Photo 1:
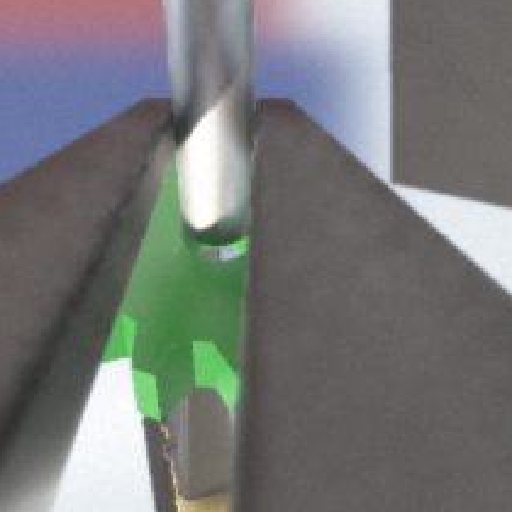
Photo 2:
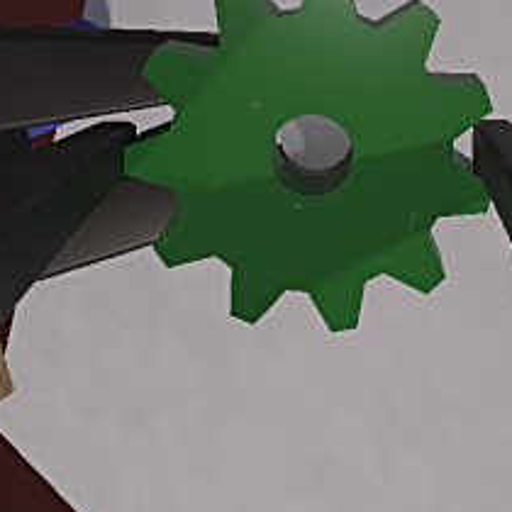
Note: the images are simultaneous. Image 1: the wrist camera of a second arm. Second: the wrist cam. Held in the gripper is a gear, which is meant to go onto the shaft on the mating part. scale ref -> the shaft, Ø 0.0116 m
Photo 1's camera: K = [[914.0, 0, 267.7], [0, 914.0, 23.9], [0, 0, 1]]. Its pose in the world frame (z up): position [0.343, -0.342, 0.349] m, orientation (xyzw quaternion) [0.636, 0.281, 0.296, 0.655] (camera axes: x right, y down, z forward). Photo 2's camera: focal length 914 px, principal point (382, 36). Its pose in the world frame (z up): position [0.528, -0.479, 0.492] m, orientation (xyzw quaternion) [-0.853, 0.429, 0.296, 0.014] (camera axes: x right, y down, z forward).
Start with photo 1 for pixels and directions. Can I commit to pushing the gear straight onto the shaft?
Yes. It's lined up and straight, so push it straight on.
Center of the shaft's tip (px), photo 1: (218, 217)
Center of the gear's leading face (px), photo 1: (219, 230)
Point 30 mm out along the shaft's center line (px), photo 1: (224, 336)
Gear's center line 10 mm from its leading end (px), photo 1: (221, 272)
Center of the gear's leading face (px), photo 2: (315, 138)
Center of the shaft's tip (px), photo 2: (316, 133)
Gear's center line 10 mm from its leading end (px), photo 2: (311, 154)
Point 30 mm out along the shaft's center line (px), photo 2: (305, 189)
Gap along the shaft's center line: 3.0 mm
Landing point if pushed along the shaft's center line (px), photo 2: (316, 133)
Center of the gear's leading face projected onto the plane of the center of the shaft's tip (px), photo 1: (218, 217)
